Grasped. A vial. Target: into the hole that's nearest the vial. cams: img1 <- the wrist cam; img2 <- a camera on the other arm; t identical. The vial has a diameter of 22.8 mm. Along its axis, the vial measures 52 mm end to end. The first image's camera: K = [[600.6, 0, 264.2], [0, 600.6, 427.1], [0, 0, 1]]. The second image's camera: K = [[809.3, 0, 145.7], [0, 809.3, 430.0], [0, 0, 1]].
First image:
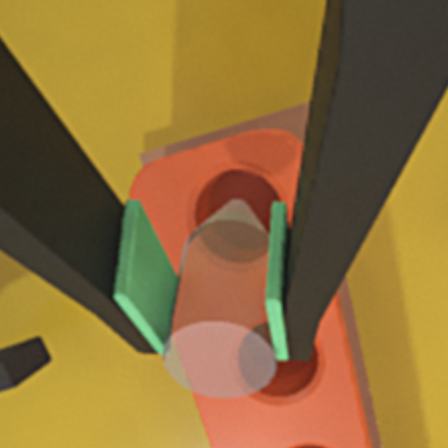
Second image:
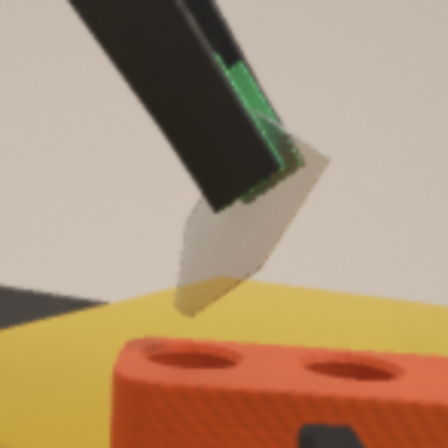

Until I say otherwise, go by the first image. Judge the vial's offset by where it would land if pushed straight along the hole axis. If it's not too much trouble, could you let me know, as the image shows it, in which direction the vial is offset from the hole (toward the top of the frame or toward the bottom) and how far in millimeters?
Toward the top of the frame, 4 mm

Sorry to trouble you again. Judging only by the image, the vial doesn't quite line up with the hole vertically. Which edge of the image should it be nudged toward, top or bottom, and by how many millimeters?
Bottom, 4 mm

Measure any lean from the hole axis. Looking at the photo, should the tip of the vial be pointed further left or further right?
It should be pointed further right.

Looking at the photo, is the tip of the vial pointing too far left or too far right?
It's pointing too far left.

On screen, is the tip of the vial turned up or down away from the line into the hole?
up

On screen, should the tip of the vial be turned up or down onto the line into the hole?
down
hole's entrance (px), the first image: [238, 218]
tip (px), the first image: [237, 209]
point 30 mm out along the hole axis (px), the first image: [221, 236]
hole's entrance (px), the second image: [192, 355]
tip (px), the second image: [183, 311]
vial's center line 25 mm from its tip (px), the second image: [232, 230]
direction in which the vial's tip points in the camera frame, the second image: [-0.49, 0.77, 0.40]
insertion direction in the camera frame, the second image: [-0.05, 0.94, 0.33]
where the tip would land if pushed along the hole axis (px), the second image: [180, 352]
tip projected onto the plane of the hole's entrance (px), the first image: [242, 204]

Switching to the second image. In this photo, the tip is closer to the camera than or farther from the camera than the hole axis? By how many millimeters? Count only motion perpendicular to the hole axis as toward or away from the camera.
2 mm farther

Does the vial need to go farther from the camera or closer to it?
Closer to the camera, by 2 mm.

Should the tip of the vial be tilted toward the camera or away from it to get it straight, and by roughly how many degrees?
Toward the camera, 6.1°

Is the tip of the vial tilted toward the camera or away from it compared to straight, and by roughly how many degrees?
Away from the camera, 6.1°
